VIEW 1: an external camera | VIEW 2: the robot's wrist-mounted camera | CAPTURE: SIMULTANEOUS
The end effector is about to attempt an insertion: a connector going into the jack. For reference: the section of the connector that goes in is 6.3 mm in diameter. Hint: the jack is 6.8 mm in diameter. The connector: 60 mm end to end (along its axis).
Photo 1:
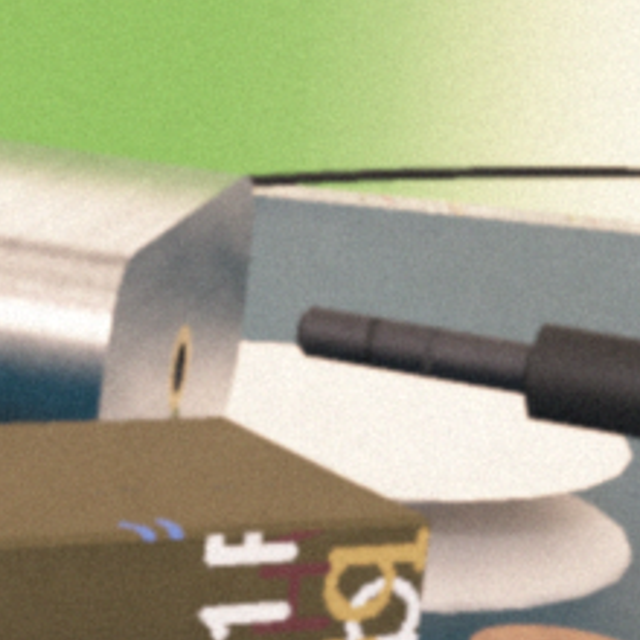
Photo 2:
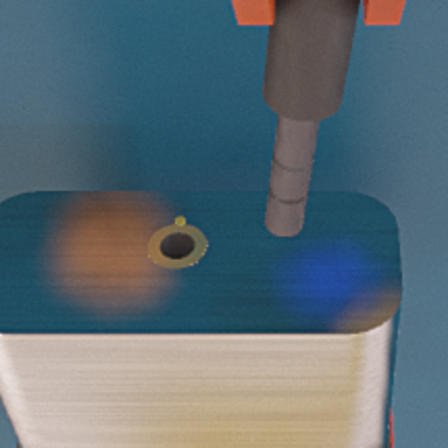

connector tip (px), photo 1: x=302, y=330
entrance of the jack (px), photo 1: x=179, y=367
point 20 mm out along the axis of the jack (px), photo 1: x=331, y=391
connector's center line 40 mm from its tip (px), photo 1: x=619, y=385
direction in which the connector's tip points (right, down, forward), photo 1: [-0.95, -0.18, 0.27]
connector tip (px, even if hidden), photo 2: x=283, y=226
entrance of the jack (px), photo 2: x=177, y=245
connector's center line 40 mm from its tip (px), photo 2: x=310, y=40
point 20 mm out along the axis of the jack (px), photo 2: x=165, y=172
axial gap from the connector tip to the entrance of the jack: 19 mm
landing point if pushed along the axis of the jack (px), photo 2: x=285, y=295
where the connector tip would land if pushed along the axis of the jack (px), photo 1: x=150, y=306
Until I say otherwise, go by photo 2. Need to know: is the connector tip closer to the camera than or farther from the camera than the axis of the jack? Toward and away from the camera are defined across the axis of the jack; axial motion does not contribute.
closer
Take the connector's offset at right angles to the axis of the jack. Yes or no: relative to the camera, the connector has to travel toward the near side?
No
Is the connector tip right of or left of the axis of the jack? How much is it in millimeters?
right, 19 mm
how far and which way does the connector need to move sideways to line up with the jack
19 mm left
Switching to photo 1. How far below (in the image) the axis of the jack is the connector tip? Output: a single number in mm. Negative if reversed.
-7
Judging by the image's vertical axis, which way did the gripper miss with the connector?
Up
